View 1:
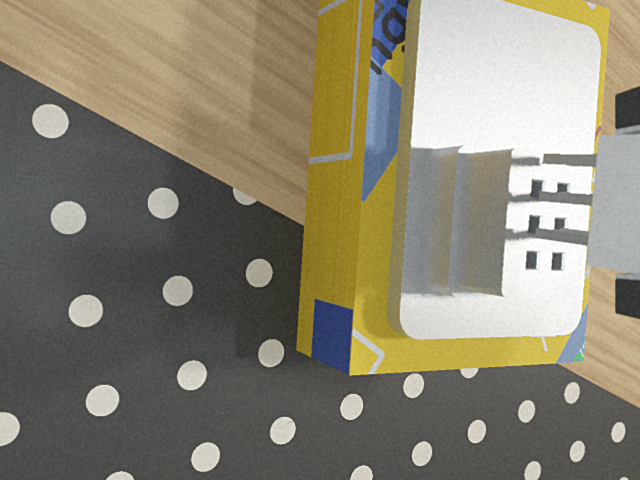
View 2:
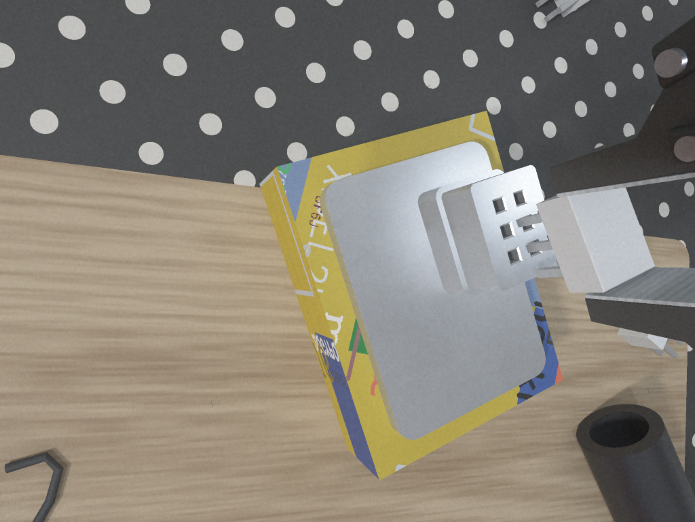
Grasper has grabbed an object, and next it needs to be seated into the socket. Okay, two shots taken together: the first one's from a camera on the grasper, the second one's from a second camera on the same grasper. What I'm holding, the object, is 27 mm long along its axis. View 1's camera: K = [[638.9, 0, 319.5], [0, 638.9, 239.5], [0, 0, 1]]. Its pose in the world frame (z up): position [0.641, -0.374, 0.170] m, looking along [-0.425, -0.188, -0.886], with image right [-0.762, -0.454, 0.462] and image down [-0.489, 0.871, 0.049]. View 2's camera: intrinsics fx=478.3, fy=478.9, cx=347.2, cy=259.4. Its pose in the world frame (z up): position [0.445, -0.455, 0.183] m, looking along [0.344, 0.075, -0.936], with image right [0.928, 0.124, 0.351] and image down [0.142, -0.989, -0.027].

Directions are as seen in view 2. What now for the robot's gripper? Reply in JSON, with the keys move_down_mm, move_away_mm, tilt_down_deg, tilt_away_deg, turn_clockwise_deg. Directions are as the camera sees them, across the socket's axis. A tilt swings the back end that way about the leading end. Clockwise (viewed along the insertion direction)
{"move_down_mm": -5.5, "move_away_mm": -4.3, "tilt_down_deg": 3, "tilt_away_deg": 5, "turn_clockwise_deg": 3}
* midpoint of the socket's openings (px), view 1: (548, 225)
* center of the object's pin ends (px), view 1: (554, 196)
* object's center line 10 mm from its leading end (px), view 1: (595, 200)
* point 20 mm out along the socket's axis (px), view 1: (626, 228)
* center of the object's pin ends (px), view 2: (540, 242)
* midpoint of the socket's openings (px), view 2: (517, 226)
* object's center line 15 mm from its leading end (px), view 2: (576, 237)
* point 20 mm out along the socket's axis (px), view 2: (569, 220)
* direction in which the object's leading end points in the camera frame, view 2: [-0.26, 0.06, 0.96]
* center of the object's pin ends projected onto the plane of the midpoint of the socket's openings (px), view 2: (530, 243)
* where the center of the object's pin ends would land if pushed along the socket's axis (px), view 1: (540, 197)
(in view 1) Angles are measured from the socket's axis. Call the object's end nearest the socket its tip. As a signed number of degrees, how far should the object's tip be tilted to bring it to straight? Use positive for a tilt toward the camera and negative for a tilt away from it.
-4°
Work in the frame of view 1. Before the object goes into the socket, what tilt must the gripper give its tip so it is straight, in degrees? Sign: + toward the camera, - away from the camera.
-4°
